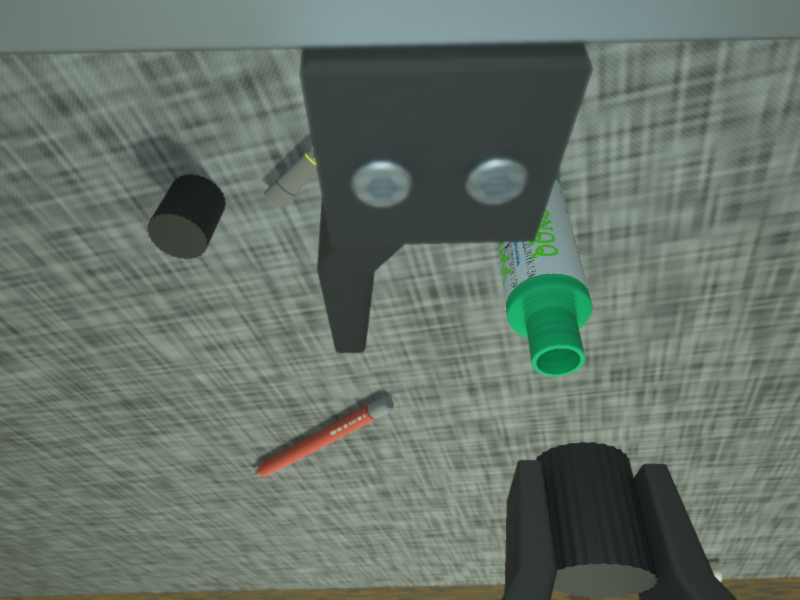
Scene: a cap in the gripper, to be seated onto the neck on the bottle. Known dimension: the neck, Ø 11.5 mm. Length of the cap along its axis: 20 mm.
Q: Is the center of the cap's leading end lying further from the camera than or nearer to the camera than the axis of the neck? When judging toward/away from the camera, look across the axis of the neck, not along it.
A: nearer
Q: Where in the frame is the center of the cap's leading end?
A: (580, 465)
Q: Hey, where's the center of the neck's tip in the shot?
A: (558, 361)
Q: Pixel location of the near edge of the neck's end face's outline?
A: (555, 345)
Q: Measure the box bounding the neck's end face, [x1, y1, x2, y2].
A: [531, 345, 585, 377]
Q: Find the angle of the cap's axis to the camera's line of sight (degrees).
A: 64
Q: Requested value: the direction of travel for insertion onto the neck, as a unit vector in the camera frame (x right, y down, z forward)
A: [0.05, -0.73, 0.68]
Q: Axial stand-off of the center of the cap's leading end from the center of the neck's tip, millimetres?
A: 25 mm
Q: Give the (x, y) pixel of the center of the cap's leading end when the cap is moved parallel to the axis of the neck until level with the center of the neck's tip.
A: (559, 356)
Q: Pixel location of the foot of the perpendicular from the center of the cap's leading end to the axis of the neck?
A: (578, 469)
